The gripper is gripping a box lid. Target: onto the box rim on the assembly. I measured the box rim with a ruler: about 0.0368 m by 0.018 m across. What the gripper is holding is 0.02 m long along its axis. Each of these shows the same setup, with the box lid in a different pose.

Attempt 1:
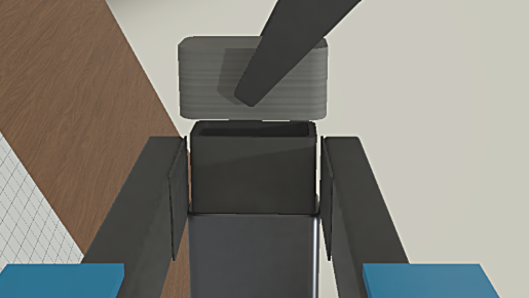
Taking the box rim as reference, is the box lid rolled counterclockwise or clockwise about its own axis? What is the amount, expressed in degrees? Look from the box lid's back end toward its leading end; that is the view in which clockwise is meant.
0°
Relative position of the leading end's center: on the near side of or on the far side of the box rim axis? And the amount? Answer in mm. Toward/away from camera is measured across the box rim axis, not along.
0.0 mm
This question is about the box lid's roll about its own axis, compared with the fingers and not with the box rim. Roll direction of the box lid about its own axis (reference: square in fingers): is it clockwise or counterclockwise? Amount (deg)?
0°
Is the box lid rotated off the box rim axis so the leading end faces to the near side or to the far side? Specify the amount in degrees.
0°
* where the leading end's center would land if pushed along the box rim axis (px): (254, 128)

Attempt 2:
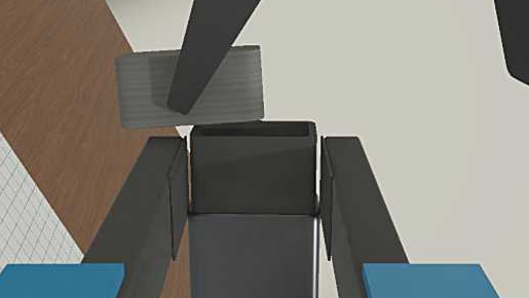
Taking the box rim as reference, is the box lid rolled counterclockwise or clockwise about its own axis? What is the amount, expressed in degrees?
counterclockwise, 4°
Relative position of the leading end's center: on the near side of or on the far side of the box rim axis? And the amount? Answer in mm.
far side, 4.7 mm
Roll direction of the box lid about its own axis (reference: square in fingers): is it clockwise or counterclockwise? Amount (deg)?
counterclockwise, 4°
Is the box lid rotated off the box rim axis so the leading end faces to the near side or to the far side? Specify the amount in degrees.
near side, 5°
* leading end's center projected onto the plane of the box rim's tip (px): (194, 125)

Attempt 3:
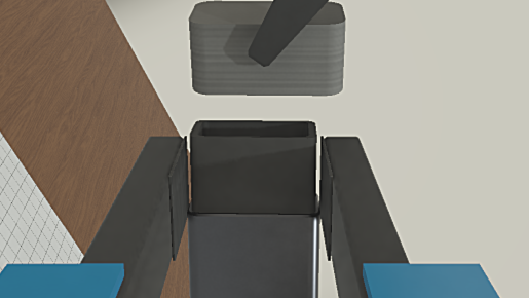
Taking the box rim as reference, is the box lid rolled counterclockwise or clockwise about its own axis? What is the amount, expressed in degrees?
0°
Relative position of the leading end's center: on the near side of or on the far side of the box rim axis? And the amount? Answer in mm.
near side, 2.7 mm
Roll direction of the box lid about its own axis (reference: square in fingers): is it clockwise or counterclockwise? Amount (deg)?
0°
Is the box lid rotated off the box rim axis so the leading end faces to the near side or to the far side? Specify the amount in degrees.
far side, 9°
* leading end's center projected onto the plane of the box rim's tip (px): (268, 131)

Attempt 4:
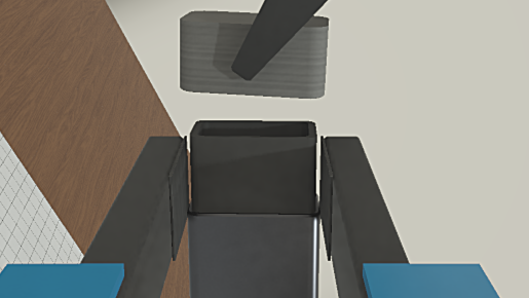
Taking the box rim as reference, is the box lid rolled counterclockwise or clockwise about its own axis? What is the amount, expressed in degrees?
clockwise, 4°
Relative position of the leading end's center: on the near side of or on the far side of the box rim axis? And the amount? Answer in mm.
far side, 3.8 mm
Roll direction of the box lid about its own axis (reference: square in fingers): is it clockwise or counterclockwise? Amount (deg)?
0°
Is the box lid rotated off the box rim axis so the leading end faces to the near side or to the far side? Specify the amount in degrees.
far side, 1°
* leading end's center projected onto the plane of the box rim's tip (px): (254, 125)

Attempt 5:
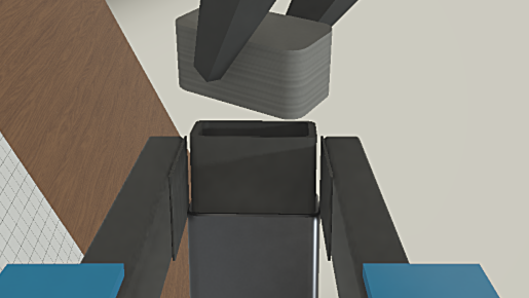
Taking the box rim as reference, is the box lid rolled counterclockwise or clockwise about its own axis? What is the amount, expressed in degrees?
clockwise, 30°
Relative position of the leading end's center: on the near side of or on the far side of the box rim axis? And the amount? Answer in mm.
far side, 0.1 mm
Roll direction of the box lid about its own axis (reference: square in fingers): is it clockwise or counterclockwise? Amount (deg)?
counterclockwise, 13°
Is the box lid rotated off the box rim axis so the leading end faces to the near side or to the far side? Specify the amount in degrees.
far side, 13°
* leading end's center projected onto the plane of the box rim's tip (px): (253, 128)

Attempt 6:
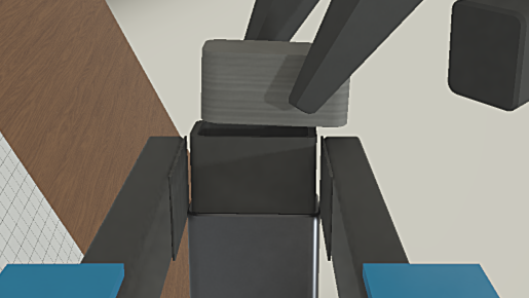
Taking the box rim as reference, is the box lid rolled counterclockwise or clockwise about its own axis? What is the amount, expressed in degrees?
counterclockwise, 2°
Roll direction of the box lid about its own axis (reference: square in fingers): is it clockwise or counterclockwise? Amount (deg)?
clockwise, 27°
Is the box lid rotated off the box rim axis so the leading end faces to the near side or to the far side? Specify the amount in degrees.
0°
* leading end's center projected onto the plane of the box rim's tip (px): (273, 128)
